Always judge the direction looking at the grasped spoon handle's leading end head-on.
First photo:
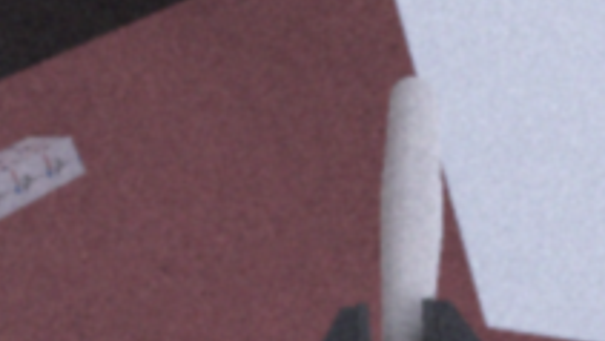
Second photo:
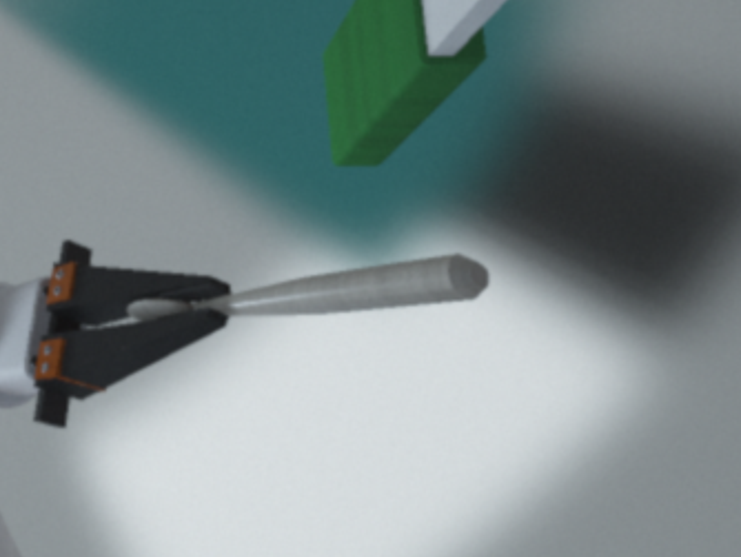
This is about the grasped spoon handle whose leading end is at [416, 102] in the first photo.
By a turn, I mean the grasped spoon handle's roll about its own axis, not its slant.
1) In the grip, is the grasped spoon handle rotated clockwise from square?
yes
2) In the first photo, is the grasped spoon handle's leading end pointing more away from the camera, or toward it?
away
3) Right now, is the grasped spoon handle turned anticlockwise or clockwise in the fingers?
clockwise
